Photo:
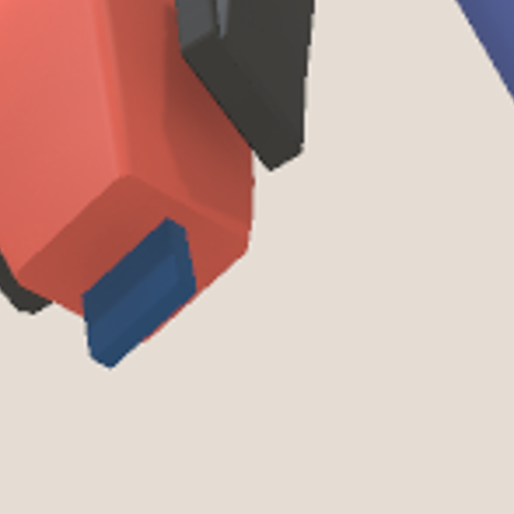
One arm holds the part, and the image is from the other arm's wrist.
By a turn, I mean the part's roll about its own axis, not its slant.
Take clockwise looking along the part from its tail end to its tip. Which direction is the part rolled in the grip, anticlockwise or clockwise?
Clockwise
